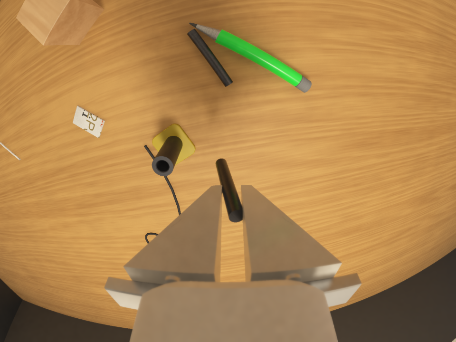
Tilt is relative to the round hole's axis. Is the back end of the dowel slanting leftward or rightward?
It slants rightward.
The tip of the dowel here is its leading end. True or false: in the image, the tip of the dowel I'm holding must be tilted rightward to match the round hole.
True
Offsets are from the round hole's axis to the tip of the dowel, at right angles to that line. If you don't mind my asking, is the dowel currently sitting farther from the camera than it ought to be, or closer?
closer
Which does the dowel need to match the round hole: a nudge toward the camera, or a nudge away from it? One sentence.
It needs a nudge away from the camera.
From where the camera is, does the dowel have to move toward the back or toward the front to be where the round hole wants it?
back
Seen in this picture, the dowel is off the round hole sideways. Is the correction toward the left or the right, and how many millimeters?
Toward the left, 43.8 mm
